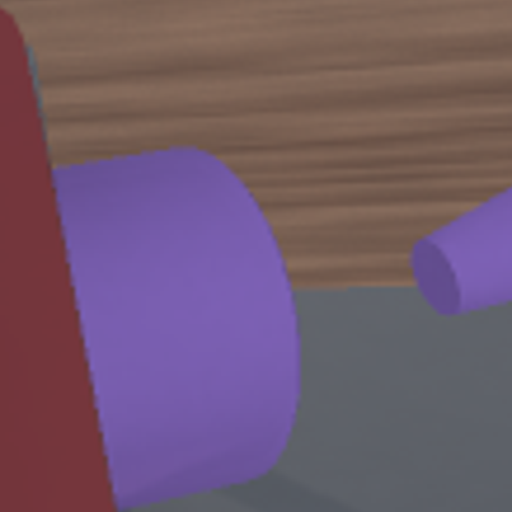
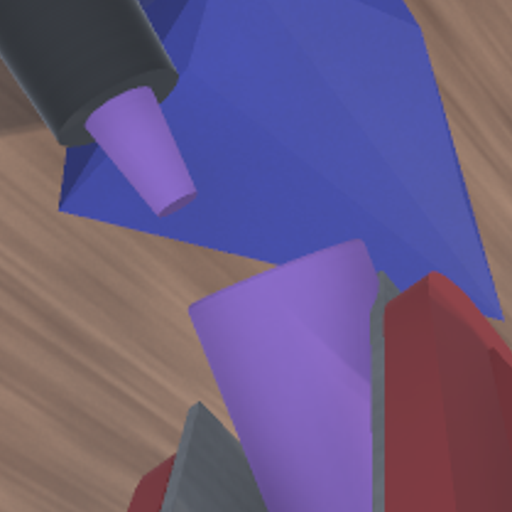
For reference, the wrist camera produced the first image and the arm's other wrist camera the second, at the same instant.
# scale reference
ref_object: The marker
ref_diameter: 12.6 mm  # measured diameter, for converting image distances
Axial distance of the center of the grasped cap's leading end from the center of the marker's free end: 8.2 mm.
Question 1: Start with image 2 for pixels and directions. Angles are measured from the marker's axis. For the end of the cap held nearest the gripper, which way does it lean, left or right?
left
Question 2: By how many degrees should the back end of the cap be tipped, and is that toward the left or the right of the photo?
9.8°, toward the right.
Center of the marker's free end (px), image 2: (177, 204)
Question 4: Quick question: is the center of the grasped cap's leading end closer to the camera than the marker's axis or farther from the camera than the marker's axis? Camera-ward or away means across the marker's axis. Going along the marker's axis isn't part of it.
Farther
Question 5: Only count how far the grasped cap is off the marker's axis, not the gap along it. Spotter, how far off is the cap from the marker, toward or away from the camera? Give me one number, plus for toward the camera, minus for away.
-6 mm
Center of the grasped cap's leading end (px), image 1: (213, 312)
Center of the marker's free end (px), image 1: (435, 277)
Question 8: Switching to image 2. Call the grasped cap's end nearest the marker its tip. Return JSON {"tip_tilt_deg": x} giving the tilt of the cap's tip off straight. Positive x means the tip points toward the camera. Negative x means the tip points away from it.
{"tip_tilt_deg": 3.8}
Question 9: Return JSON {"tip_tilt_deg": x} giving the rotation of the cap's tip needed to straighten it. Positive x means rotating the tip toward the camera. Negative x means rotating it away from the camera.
{"tip_tilt_deg": -3.8}
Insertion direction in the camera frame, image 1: [0.90, -0.32, 0.29]
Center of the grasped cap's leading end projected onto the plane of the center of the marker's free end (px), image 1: (354, 257)
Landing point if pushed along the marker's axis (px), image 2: (225, 192)
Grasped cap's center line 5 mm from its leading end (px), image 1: (122, 331)
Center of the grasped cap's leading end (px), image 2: (274, 272)
